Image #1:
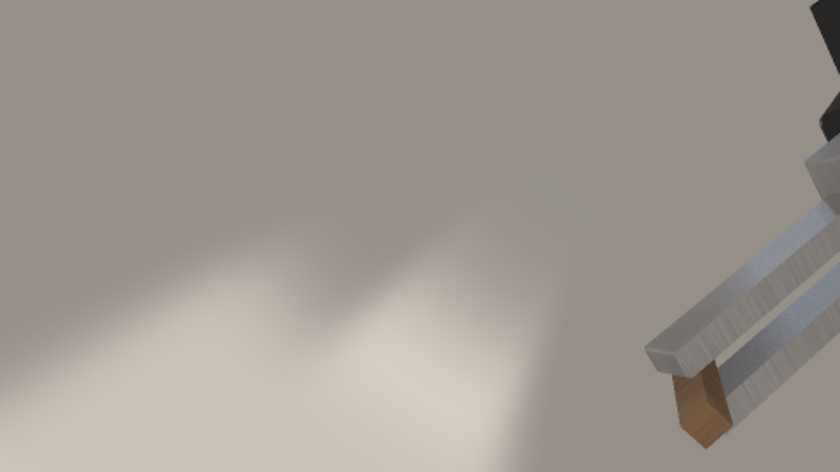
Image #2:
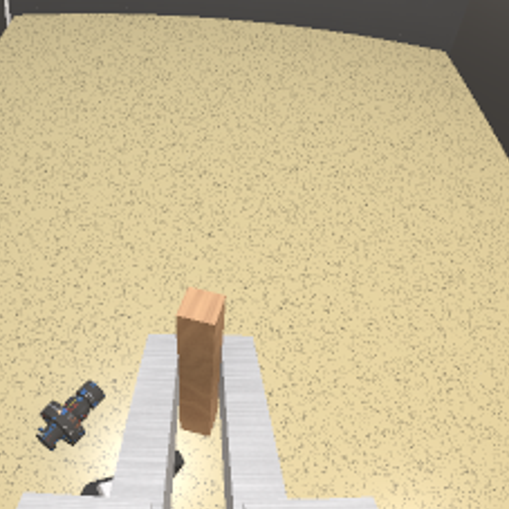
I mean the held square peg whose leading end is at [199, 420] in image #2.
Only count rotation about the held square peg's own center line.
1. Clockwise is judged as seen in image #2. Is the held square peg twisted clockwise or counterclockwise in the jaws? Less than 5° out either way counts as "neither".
clockwise

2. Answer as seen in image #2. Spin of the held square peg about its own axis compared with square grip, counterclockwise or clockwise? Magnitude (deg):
clockwise, 16.0°
